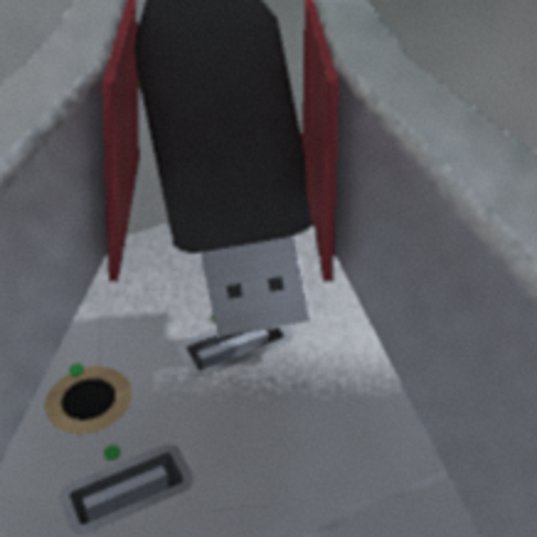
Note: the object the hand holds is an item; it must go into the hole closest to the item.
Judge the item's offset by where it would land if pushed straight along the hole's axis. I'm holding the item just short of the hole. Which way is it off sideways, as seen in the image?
Right.
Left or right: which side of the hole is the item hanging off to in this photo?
right
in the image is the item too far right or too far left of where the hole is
too far right
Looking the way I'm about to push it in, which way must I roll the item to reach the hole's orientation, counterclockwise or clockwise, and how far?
Counterclockwise, 24.1°.
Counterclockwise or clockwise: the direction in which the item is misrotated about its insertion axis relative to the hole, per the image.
clockwise
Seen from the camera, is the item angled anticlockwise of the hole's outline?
No
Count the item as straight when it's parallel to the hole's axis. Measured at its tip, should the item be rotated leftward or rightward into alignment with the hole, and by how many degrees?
Leftward, 5.7°
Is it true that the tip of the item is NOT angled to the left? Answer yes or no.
yes
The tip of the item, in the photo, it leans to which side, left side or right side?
right
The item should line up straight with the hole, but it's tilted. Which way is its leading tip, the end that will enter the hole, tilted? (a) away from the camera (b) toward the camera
b
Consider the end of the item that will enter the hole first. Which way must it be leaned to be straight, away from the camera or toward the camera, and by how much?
Away from the camera, 18.6°
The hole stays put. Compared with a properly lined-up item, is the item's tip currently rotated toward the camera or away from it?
The tip is rotated 18.6° toward the camera.
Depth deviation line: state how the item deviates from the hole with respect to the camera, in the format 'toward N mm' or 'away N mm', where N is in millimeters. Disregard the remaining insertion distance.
toward 1.1 mm
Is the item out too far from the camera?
No
